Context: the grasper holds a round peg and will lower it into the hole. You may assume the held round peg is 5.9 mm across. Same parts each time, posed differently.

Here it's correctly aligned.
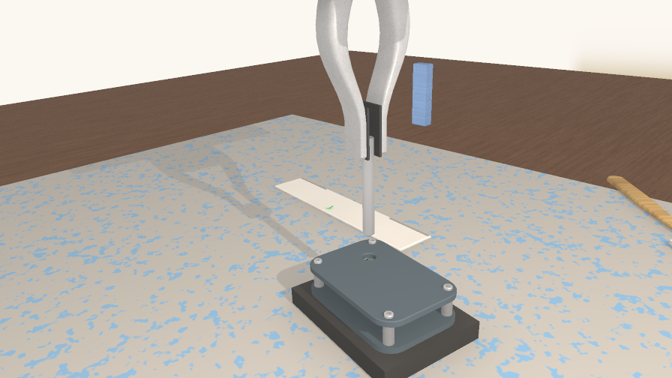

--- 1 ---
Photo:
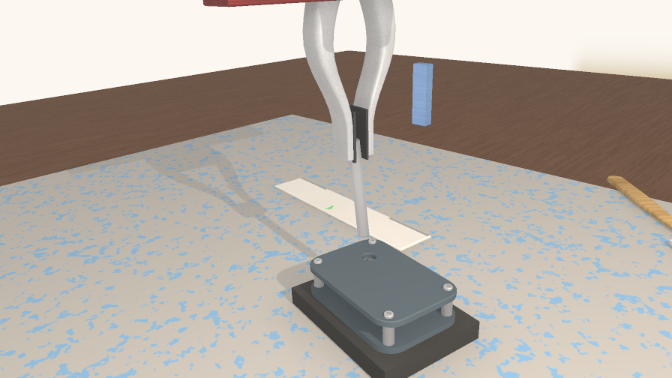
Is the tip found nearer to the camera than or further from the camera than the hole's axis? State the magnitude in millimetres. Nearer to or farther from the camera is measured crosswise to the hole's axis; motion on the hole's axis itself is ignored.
Further, 3.1 mm

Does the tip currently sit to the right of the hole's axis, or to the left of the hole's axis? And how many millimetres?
Left, 2.6 mm

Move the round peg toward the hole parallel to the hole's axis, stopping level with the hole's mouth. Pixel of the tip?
(363, 253)
